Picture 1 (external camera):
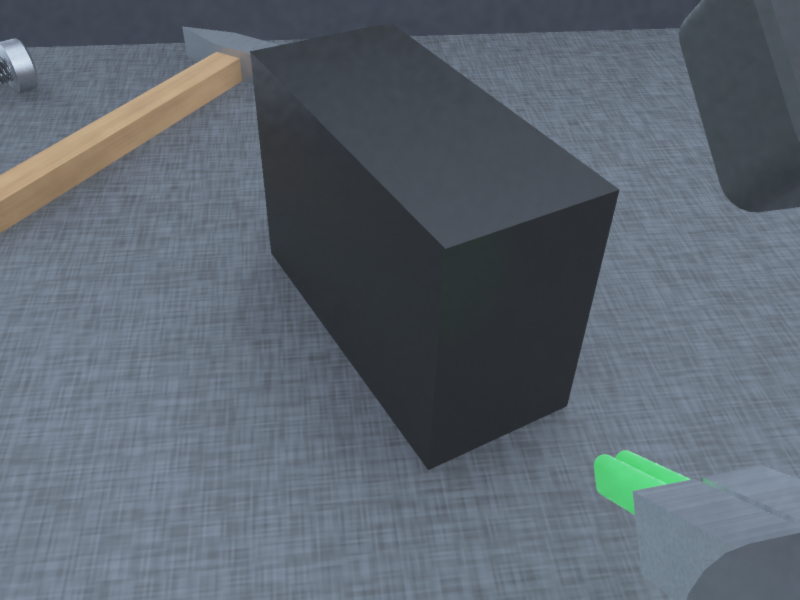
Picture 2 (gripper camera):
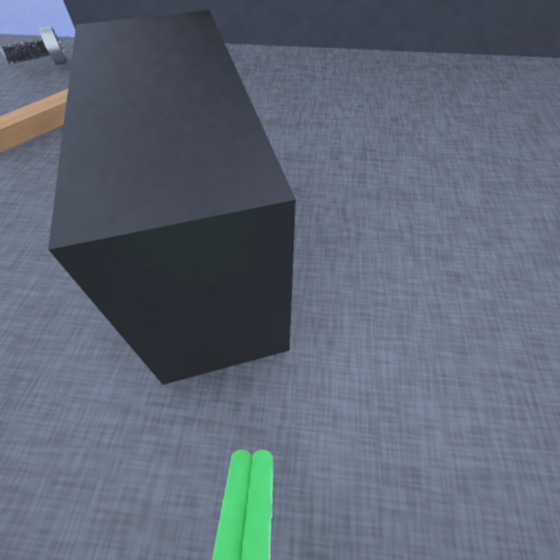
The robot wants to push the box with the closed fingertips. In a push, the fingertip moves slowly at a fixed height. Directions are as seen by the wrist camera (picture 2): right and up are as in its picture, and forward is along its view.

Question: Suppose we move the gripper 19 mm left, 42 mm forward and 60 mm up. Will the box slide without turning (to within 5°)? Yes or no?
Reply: Yes

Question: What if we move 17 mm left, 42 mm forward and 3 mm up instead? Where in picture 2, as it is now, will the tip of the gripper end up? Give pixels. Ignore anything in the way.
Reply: (221, 406)

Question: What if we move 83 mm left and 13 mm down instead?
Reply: (4, 501)

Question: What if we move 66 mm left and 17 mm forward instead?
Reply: (83, 439)

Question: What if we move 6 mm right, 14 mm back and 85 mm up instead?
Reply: (269, 196)

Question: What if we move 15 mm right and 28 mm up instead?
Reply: (296, 377)

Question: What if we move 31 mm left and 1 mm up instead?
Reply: (160, 459)
